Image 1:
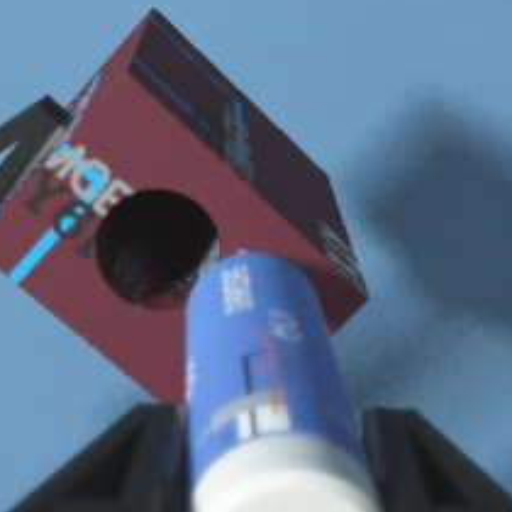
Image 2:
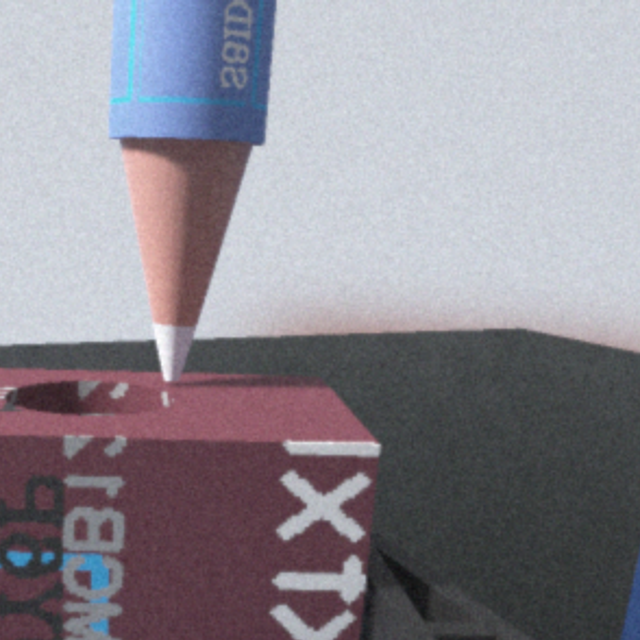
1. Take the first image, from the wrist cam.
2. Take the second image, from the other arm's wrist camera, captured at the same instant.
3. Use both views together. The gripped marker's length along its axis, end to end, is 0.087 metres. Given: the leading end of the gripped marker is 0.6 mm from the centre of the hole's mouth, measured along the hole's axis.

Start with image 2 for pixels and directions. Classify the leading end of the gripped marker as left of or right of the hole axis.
Right
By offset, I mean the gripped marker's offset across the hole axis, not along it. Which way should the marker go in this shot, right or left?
It should go left.
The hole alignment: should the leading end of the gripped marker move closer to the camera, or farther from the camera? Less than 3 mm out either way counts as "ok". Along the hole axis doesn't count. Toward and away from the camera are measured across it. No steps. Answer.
Closer
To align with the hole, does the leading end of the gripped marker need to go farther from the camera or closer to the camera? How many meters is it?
Closer, 0.0083 m
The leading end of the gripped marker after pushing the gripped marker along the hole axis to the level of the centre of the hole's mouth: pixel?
(171, 384)
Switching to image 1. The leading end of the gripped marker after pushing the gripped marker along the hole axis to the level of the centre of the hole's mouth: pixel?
(243, 254)
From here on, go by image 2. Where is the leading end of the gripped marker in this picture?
(171, 380)
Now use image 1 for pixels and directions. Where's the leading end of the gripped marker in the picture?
(243, 255)
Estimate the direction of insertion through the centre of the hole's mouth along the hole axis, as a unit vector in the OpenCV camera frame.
[-0.05, -0.44, 0.90]
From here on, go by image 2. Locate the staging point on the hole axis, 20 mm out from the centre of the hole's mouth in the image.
(91, 208)
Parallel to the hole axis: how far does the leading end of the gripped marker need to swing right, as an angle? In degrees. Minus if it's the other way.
1
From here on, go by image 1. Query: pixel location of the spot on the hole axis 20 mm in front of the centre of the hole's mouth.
(151, 295)
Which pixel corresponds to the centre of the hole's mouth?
(158, 251)
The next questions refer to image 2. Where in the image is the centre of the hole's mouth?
(88, 397)
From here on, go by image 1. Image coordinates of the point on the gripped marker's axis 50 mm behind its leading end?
(264, 390)
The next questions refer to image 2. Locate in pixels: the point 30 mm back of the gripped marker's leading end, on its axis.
(188, 106)
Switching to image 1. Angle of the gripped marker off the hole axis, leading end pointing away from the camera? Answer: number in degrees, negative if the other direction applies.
0
